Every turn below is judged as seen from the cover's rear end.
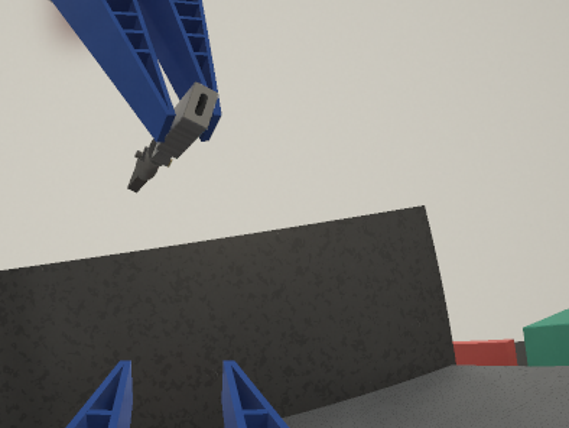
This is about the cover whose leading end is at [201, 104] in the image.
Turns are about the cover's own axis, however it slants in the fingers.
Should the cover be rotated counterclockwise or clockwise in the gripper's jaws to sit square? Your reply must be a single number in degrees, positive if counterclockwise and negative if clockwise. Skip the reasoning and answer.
-30
